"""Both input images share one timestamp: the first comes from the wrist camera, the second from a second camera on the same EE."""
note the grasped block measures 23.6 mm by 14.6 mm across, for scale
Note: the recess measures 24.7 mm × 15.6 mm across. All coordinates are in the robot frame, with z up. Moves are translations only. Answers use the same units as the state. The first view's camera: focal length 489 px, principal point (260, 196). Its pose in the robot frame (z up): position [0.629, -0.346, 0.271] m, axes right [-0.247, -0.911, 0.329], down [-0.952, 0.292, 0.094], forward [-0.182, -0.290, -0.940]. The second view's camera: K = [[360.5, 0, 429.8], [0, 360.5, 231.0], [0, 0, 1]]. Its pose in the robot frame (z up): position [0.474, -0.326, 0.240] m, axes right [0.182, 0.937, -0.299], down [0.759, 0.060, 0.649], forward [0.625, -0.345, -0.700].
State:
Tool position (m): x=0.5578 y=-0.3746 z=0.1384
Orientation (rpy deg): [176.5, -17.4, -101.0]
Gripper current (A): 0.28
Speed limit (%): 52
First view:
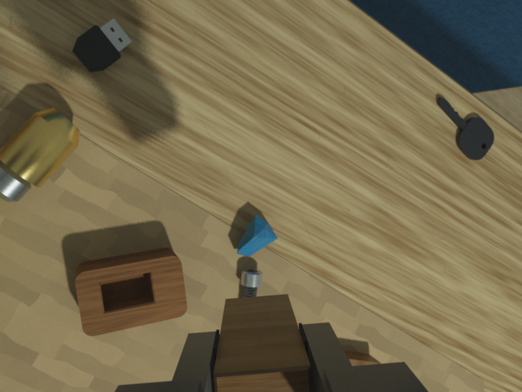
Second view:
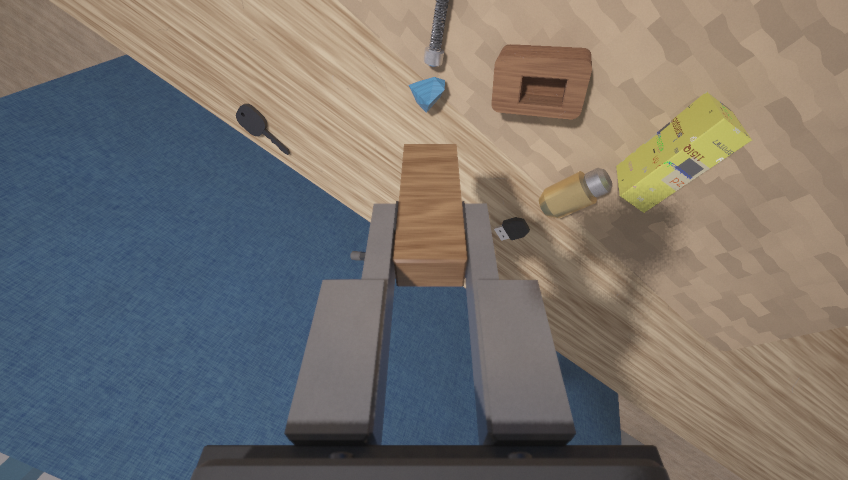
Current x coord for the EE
0.5578 m
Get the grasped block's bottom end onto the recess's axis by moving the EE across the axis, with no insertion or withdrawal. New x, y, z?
x=0.5604 y=-0.3308 z=0.1384
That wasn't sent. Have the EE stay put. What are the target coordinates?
x=0.5578 y=-0.3746 z=0.1384
